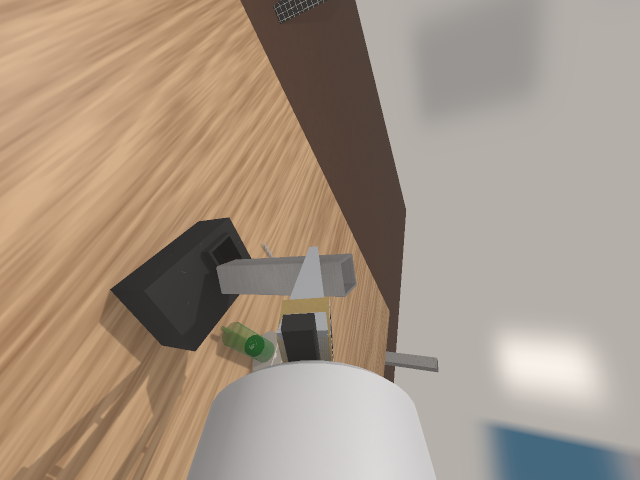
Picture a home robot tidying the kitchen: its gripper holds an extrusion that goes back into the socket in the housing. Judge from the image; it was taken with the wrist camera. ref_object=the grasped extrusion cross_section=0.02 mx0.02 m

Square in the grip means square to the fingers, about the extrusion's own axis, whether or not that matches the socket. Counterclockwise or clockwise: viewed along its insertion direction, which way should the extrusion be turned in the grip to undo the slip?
It should be turned counterclockwise in the grip.
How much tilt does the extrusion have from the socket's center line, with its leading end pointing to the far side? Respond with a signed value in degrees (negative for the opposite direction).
+1
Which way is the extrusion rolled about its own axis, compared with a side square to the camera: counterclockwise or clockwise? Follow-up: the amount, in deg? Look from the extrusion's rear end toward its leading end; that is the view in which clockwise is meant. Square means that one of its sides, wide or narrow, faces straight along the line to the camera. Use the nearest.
counterclockwise, 17°
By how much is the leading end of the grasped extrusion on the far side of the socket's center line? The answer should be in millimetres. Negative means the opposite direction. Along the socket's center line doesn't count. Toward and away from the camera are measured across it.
-1.2
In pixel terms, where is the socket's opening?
(227,255)
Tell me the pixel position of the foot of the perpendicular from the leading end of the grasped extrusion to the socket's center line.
(231,255)
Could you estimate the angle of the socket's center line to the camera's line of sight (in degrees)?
45°
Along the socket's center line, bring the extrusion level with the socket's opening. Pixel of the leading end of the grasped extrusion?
(226,276)
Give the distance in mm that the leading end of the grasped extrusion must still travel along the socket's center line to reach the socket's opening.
3.1 mm
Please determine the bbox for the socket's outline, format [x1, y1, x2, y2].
[212, 235, 241, 275]
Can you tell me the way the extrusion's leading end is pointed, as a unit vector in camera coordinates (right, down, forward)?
[-0.88, 0.07, 0.46]
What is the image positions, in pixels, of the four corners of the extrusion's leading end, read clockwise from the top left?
(216,266), (236,259), (242,284), (221,294)
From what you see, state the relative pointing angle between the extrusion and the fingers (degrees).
69°
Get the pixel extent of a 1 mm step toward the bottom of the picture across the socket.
1.4
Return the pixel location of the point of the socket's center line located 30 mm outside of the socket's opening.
(260,253)
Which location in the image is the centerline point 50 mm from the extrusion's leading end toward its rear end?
(287,275)
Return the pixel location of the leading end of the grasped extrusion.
(229,276)
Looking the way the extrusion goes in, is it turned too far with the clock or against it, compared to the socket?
With it
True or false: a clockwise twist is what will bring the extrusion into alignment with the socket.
False
